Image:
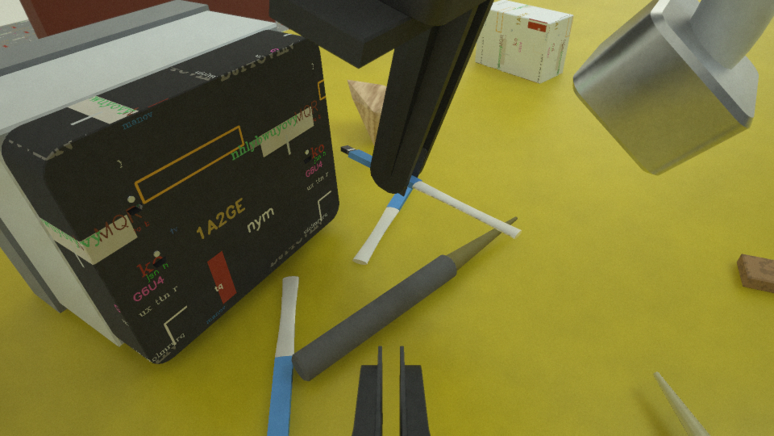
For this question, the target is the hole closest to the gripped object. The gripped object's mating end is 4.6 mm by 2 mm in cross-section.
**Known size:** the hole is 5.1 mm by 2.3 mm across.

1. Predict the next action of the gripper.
Swing the gripped object's tail end 7° up in the image and 2° towards the camera, pivoting on its tip. Roll it 19° counterclockwise, as seen from its tail end. Move the gripped object 9.2 mm down in the image and 1.7 mm away from the camera. Then guide it straight in.
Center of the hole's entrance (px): [307, 160]
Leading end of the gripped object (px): [343, 148]
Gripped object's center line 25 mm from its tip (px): [393, 172]
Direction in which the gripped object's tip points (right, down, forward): [-0.81, -0.44, 0.40]
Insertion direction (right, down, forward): [-0.84, -0.32, 0.44]
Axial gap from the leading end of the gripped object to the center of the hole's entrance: 16.7 mm
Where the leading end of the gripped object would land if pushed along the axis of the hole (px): [311, 138]
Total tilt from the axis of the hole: 8°
